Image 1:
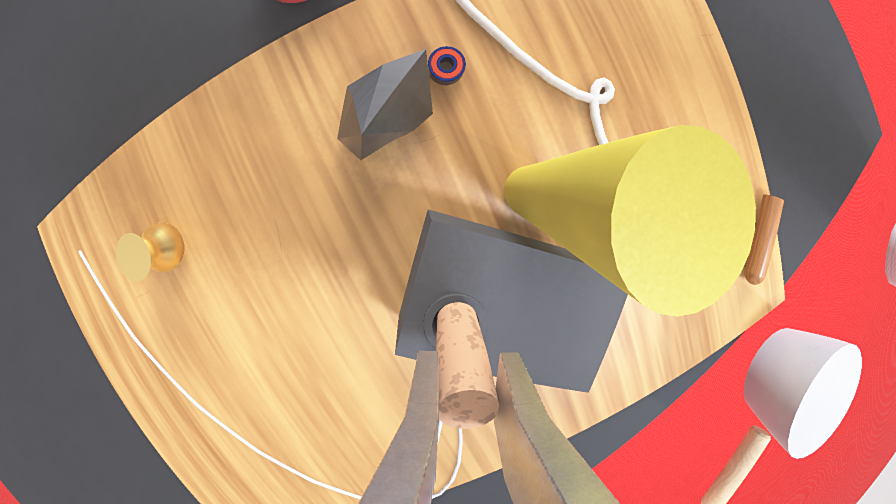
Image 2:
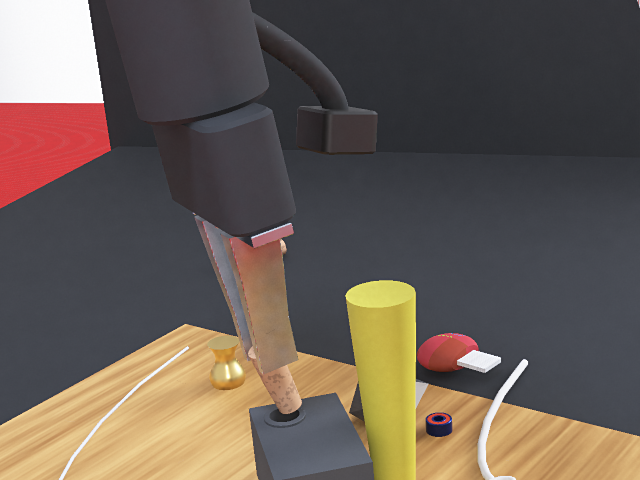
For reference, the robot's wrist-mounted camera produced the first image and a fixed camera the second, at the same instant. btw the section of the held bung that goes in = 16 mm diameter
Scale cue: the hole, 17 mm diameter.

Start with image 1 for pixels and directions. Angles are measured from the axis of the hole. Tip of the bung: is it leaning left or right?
Right.

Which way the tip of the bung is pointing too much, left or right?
It points too much to the right.

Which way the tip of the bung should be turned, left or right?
It should be turned to the left.

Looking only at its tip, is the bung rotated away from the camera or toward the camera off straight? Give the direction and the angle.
Toward the camera, 17°

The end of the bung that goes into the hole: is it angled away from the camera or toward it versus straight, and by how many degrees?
Toward the camera, 17°

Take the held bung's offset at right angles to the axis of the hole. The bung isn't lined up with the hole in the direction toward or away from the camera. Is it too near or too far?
Too near

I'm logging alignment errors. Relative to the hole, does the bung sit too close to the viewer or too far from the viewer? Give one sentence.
It sits too close to the viewer.

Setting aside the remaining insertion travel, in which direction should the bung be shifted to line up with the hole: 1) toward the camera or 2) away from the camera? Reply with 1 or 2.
2
